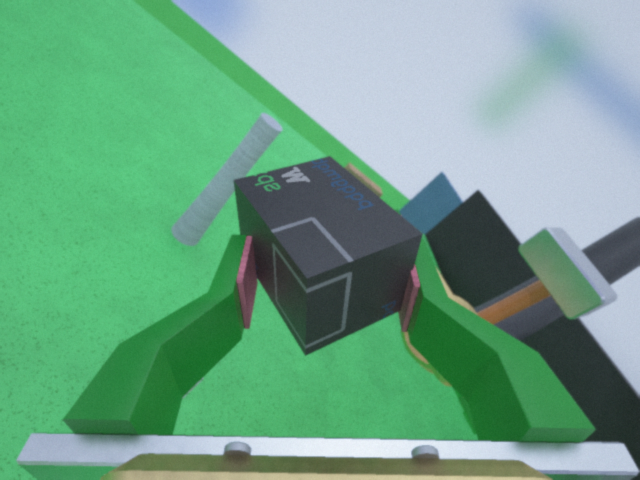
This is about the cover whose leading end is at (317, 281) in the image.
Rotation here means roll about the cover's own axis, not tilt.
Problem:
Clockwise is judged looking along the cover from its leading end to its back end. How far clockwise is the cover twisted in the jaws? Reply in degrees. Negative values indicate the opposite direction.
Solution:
30

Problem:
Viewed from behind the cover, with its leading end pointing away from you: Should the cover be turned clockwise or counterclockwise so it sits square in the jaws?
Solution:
clockwise

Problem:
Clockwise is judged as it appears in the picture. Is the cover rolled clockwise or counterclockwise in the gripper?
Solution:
counterclockwise
